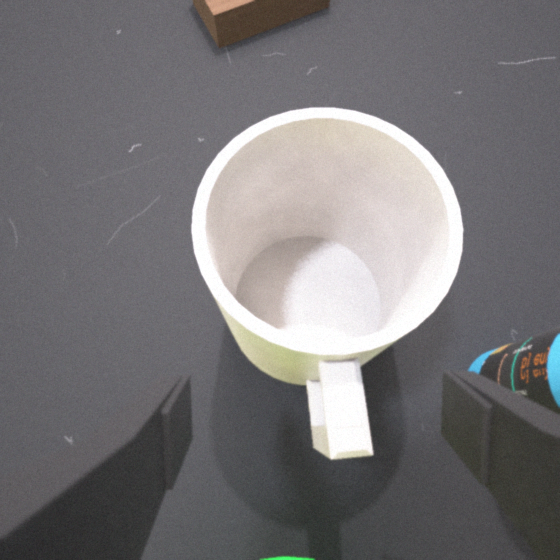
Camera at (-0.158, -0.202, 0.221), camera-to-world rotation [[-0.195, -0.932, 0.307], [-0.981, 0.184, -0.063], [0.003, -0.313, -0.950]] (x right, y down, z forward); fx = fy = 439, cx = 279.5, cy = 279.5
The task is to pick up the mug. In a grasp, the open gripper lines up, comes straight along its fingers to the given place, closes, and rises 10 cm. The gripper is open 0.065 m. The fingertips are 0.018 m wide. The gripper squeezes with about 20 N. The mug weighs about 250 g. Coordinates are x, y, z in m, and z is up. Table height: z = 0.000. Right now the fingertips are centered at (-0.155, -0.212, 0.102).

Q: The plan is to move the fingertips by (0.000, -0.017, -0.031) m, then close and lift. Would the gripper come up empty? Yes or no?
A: No

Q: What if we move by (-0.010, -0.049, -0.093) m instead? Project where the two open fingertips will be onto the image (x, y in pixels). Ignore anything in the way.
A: (338, 414) and (478, 412)

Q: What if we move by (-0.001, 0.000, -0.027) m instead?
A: (208, 411) and (412, 408)

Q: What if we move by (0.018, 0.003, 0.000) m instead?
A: (173, 340) and (412, 336)

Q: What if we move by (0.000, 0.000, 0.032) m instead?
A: (160, 399) and (499, 394)

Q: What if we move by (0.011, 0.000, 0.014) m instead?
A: (174, 357) and (447, 353)

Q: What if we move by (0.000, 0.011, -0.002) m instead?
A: (152, 415) and (398, 411)

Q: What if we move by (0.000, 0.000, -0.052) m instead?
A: (218, 412) and (392, 409)

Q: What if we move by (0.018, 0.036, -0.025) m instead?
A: (86, 375) and (289, 372)
